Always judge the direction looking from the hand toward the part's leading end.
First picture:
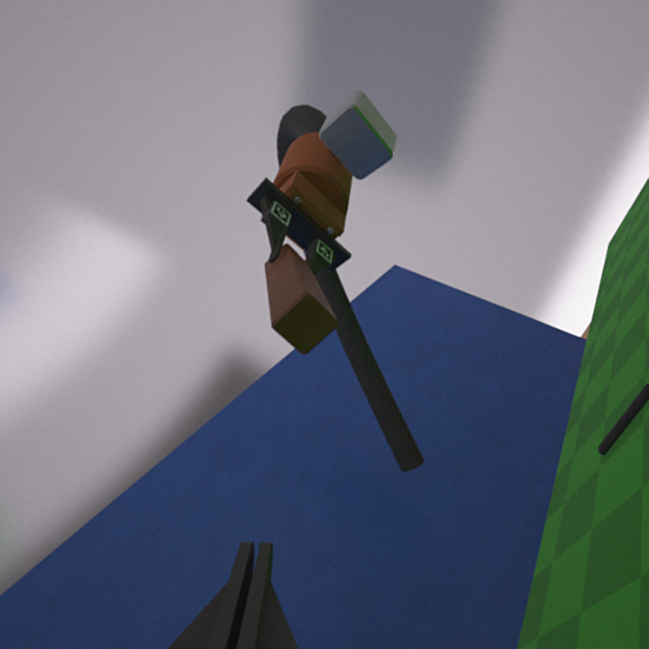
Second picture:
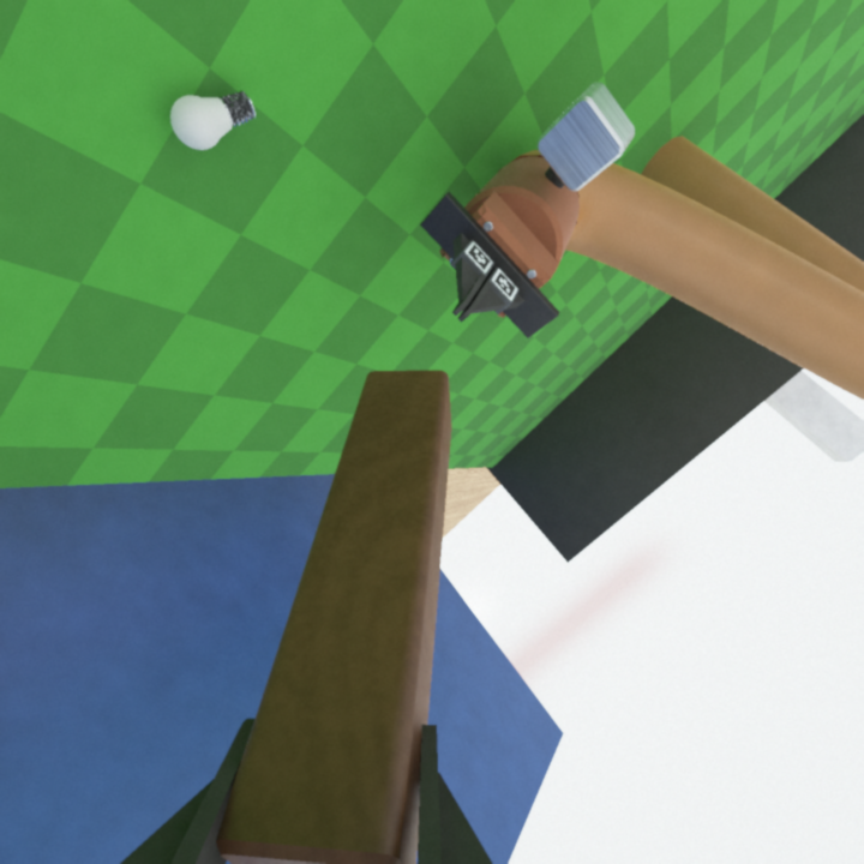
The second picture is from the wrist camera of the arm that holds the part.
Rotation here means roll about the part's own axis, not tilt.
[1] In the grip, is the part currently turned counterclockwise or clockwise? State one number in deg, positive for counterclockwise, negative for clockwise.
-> 6
